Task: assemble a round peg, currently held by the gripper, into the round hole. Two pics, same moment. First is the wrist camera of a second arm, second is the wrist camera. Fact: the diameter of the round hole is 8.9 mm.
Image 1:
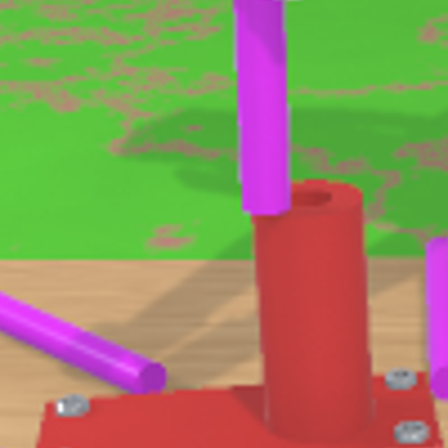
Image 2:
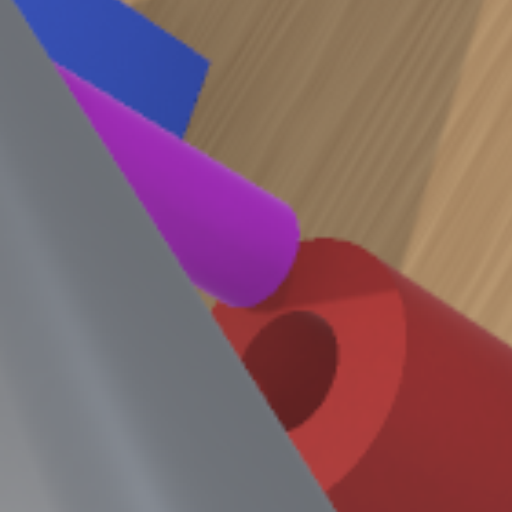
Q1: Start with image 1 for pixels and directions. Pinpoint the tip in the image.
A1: [266, 206]

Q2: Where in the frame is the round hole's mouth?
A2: [307, 198]

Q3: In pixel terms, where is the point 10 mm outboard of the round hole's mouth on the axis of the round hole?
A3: [304, 144]

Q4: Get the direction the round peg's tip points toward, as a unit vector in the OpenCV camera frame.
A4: [-0.03, 0.94, 0.34]

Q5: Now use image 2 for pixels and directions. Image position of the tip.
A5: [254, 253]

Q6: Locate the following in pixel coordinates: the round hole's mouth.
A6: [285, 371]

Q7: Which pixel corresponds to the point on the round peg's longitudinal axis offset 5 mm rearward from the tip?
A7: [201, 221]

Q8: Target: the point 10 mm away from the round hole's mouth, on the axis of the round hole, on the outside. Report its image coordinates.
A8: [175, 302]

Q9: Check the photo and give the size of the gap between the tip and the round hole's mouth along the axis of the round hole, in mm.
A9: 1.1

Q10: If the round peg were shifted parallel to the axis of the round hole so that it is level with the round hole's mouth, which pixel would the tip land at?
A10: [266, 260]

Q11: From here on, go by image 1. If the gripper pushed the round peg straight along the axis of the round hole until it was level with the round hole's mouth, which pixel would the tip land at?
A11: [266, 212]

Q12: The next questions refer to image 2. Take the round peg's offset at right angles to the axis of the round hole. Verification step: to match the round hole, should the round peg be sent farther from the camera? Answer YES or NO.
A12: NO

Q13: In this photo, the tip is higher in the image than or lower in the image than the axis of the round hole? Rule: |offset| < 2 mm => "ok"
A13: Higher
